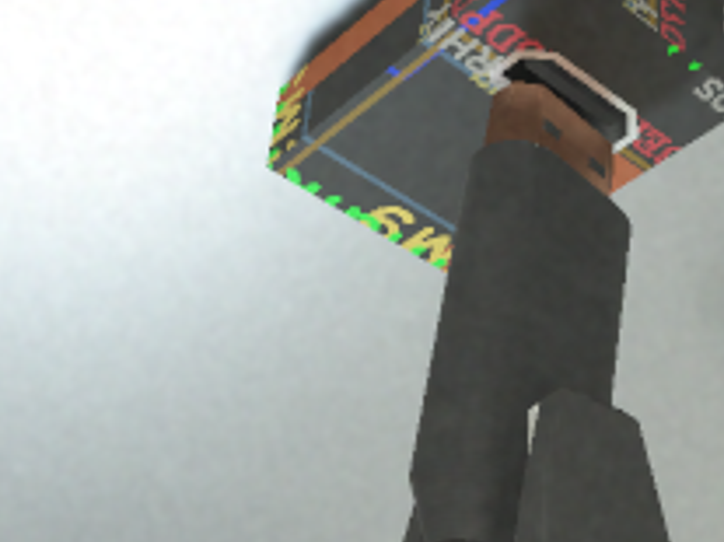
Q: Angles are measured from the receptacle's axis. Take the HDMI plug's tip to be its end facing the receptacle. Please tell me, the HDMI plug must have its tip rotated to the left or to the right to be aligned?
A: To the left.
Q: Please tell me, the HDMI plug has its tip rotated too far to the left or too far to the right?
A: Too far to the right.
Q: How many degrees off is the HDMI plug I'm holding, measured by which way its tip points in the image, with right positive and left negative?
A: 5°
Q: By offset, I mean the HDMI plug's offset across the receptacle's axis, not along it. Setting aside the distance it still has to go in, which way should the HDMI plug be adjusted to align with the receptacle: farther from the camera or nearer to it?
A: Nearer
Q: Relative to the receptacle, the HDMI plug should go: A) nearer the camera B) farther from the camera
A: A
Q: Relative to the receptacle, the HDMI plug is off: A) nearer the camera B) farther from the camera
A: B
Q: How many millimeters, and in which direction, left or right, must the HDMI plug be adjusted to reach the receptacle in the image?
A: 1 mm, right
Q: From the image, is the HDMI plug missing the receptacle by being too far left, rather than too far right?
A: Yes
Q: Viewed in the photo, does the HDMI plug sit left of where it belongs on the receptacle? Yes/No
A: Yes
